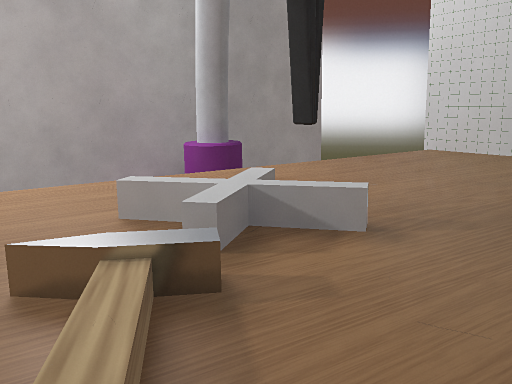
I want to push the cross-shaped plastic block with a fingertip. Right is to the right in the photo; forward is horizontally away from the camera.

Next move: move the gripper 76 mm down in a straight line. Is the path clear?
No
